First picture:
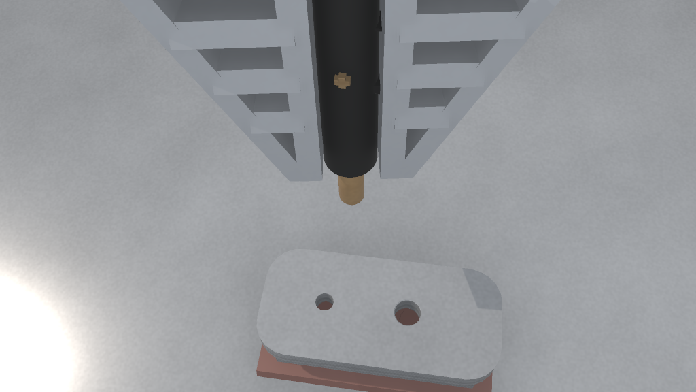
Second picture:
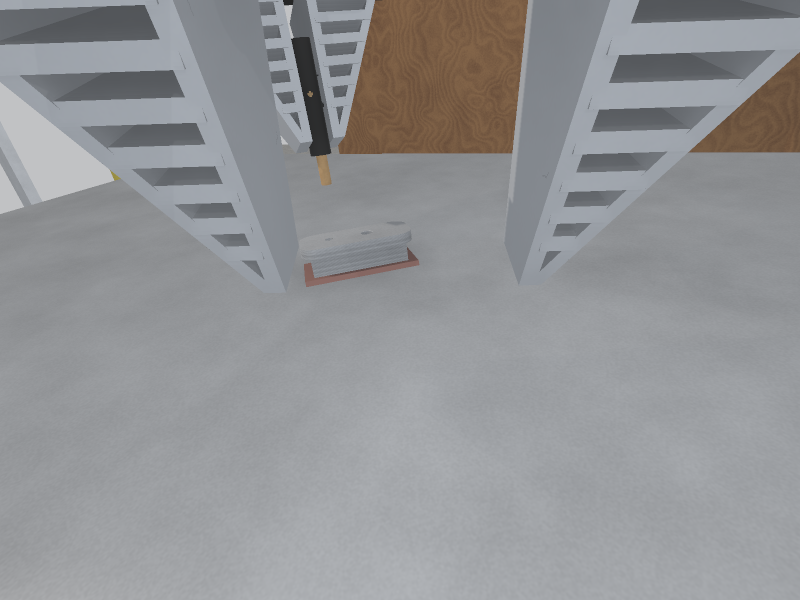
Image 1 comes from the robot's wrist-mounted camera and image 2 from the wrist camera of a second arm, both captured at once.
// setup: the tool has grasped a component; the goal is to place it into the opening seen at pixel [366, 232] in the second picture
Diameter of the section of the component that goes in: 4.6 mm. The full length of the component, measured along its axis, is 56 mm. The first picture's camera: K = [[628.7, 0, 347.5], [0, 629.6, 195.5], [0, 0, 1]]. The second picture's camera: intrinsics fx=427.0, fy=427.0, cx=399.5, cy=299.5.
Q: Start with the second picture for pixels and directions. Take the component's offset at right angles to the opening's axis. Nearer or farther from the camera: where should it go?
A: nearer

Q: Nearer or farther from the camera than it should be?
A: farther
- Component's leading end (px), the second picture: [326, 184]

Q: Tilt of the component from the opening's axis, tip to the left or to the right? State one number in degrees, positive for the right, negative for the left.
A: 0.0
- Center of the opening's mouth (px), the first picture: [407, 312]
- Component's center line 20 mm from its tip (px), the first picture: [349, 127]
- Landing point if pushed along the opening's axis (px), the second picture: [335, 230]
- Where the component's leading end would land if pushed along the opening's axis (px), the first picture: [353, 246]
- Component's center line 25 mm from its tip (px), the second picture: [315, 123]
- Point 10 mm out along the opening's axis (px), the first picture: [410, 293]

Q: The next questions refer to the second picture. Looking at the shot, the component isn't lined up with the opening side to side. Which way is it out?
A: Left

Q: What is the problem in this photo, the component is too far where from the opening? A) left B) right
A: A
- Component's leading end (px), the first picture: [351, 194]
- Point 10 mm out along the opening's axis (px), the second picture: [363, 210]
